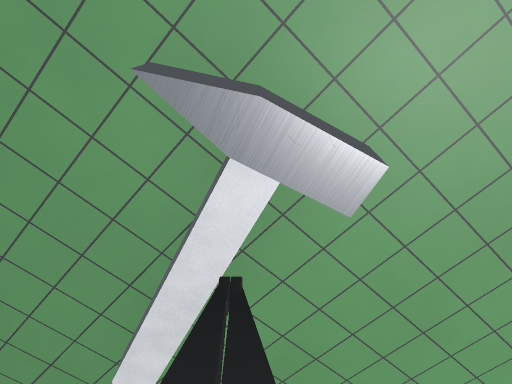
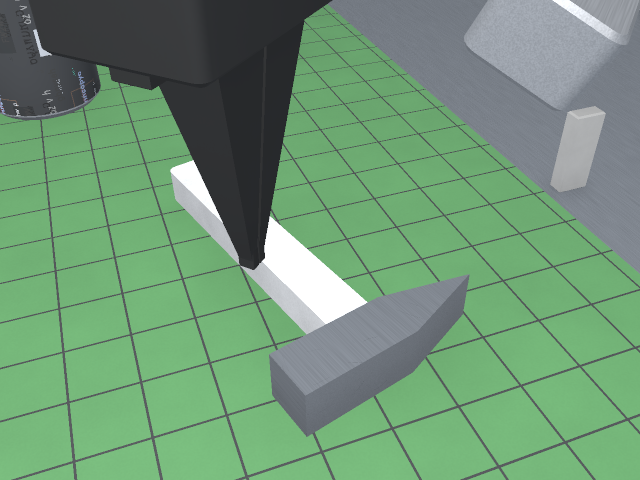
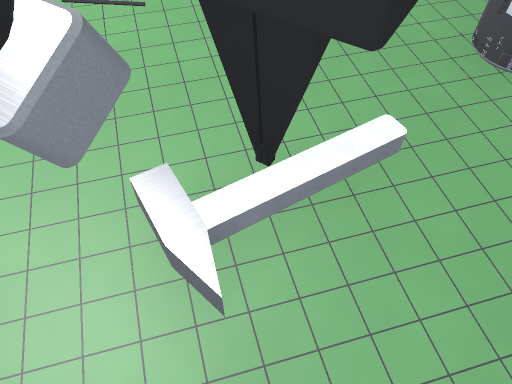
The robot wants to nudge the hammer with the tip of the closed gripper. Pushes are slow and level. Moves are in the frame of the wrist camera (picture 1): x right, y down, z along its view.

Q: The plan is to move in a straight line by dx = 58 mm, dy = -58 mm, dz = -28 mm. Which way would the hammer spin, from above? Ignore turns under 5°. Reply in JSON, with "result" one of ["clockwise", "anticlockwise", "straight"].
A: {"result": "anticlockwise"}
